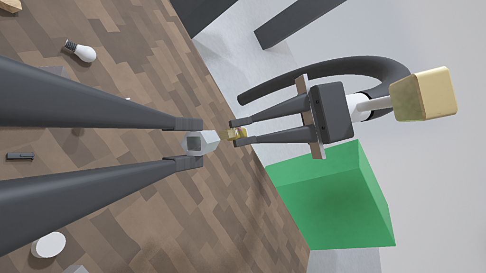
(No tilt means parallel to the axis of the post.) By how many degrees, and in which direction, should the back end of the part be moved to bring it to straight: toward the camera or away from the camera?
3°, away from the camera

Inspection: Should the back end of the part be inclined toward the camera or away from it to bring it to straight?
The back end should be inclined 3° away from the camera.

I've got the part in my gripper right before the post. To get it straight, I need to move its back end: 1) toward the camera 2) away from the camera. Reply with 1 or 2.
2

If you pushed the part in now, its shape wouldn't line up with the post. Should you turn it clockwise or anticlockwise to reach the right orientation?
Turn it anticlockwise.

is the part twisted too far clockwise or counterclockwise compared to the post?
clockwise

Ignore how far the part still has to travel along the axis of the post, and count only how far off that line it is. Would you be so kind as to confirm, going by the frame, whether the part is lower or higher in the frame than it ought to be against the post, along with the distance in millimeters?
Lower, 3 mm

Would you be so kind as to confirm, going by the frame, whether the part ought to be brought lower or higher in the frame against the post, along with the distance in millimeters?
Higher, 3 mm
